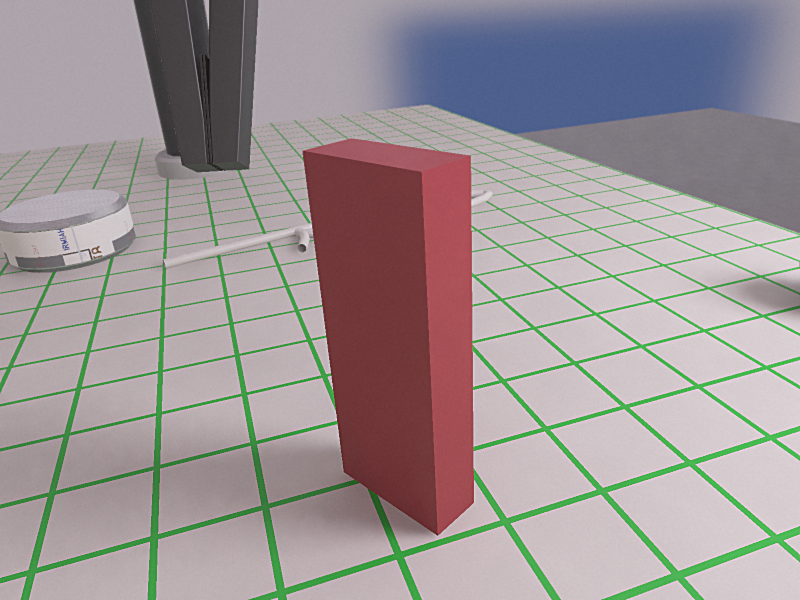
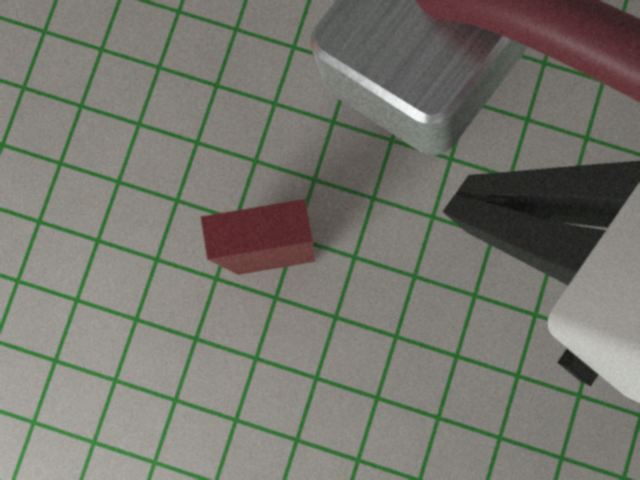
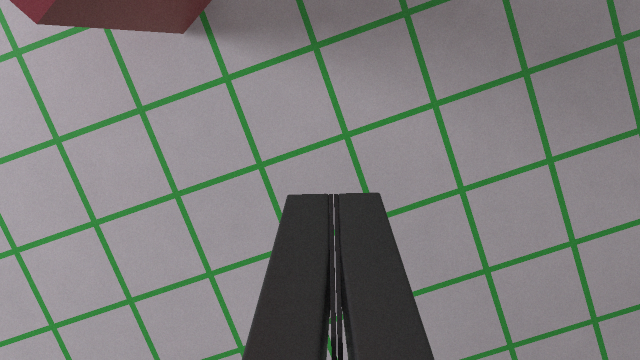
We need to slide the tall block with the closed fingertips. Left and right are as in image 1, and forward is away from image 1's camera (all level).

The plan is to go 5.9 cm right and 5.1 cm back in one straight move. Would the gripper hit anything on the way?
Yes.
